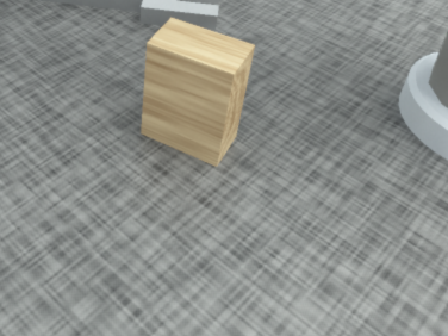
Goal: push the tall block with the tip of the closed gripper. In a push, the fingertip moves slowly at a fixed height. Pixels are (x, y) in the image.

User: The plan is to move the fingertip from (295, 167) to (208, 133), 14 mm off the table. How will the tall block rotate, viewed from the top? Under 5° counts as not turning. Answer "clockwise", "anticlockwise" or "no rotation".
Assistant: clockwise
